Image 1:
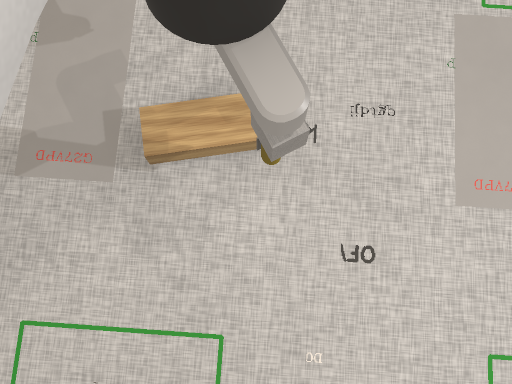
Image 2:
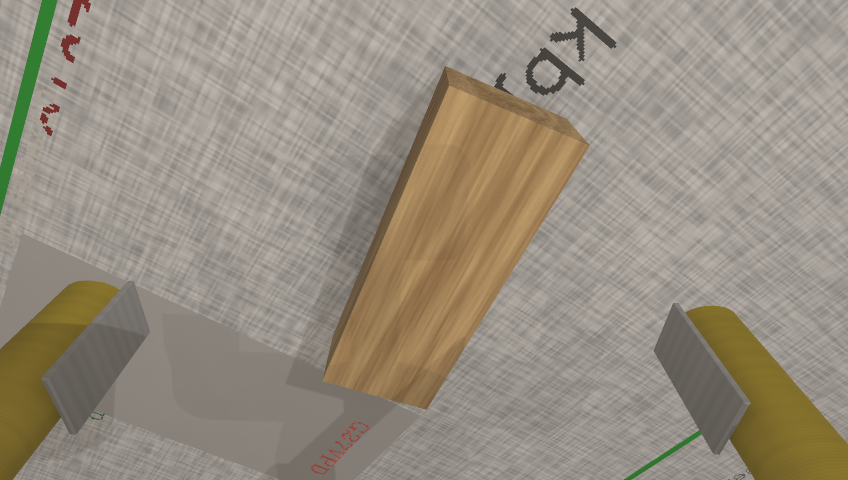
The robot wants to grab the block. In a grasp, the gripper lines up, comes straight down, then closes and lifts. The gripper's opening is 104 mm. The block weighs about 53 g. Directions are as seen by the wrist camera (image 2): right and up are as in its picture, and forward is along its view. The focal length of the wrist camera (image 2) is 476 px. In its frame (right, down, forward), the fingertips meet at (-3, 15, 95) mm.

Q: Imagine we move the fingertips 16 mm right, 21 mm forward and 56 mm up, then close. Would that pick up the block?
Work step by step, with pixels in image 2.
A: Open fingertips: (262, 64) and (685, 87)
Their height above the table: 14 mm
Way in: clear.
The fingers overlap it by 8 mm from their tips.
They meet a corner or a slope.
That's too steep for friction to hold.
Answer: No

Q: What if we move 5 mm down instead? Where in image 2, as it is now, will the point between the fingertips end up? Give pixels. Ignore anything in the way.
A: (406, 342)

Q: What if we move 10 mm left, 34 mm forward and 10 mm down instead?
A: (374, 332)
